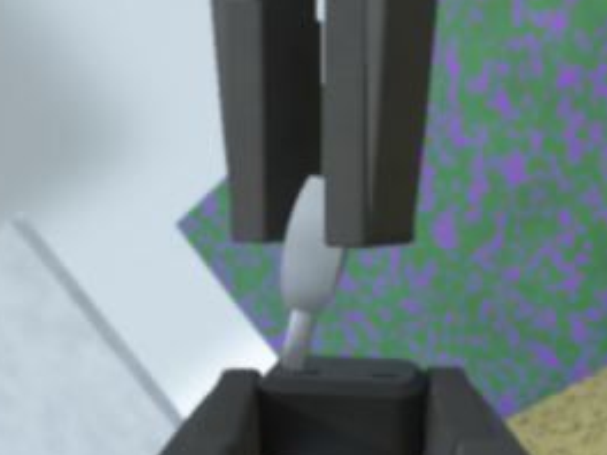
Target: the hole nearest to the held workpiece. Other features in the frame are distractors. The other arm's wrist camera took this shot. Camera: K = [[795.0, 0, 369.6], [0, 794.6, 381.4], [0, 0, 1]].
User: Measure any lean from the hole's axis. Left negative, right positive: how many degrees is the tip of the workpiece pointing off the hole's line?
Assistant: -12°
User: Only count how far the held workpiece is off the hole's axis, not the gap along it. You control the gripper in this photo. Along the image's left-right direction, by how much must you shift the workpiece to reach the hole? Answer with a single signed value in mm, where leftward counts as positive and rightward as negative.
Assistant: -2.5 mm
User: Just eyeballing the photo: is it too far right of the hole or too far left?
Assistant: It's too far left.
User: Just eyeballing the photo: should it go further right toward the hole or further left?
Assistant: It should go further right.
